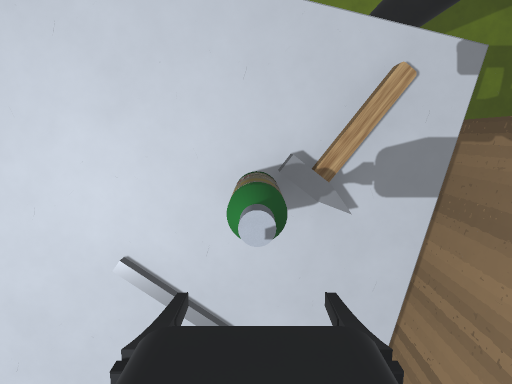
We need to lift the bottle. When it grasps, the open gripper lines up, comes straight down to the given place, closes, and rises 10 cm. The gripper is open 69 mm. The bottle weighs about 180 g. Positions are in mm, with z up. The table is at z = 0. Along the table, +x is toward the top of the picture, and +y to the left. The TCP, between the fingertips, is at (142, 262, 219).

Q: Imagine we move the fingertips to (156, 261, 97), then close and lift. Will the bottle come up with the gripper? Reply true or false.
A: true

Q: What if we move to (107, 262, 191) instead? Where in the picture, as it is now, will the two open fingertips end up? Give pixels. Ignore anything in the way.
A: (200, 328) and (312, 328)

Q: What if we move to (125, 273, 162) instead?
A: (190, 280) and (290, 280)
